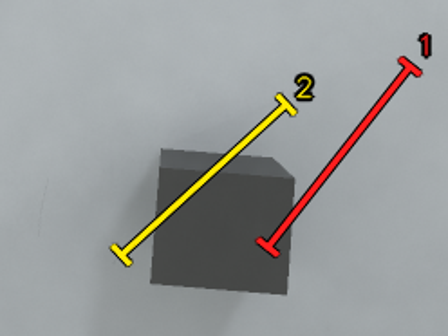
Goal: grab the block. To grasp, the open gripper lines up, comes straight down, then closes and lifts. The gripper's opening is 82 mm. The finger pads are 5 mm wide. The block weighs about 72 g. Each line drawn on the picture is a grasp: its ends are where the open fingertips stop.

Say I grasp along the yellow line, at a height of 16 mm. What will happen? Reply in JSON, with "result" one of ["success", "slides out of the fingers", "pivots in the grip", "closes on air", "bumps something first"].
{"result": "slides out of the fingers"}
